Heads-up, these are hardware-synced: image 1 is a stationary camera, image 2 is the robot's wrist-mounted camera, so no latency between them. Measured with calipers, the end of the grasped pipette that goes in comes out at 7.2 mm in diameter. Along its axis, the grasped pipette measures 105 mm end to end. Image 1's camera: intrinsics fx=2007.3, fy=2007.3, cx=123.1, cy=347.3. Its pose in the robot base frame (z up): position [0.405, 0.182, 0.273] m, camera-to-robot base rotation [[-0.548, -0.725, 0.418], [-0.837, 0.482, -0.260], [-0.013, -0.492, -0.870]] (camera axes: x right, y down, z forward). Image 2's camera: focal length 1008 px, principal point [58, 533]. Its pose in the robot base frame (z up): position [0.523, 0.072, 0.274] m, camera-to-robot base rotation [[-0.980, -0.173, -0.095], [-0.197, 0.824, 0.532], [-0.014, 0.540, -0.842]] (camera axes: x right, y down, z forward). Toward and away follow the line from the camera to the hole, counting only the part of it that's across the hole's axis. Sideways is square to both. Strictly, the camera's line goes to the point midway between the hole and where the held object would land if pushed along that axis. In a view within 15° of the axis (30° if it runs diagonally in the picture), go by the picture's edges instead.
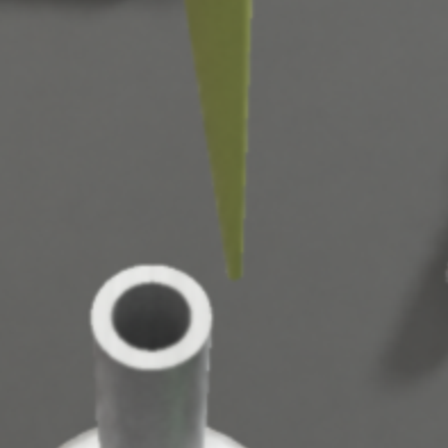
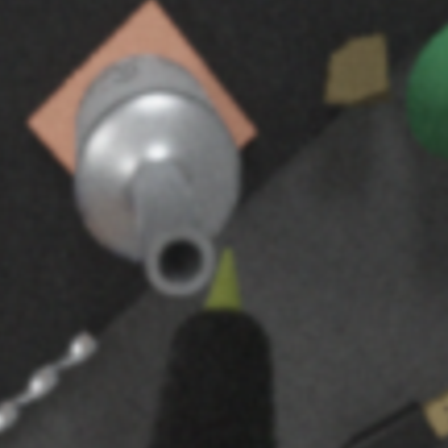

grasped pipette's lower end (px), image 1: [234, 274]
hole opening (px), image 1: [151, 316]
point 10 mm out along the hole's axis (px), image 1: [151, 265]
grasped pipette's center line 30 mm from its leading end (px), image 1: [221, 53]
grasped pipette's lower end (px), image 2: [227, 253]
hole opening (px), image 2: [180, 262]
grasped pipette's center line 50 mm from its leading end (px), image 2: [220, 353]
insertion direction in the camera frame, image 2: [0.01, -0.54, 0.84]
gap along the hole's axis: 10.4 mm
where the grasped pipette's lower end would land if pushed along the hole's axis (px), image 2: [220, 235]
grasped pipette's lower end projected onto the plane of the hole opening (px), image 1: [231, 328]
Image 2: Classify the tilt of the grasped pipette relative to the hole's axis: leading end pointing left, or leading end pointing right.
right
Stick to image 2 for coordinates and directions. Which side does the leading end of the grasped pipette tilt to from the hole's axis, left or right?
right
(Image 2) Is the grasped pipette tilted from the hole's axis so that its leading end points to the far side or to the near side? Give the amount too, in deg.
far side, 6°
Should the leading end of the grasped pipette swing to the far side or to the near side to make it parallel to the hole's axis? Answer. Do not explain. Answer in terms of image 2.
near side
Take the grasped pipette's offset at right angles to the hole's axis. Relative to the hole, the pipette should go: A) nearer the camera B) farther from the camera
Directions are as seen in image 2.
B
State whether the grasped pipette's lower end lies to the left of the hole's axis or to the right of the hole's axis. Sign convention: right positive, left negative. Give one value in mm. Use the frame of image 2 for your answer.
8.1
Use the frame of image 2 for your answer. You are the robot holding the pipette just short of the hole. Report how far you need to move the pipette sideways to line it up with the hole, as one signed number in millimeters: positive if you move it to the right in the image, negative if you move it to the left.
-8.1 mm
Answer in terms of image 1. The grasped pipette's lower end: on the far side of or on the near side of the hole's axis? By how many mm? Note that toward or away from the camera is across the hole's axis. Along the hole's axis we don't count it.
near side, 1.1 mm
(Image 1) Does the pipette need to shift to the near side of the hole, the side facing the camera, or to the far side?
far
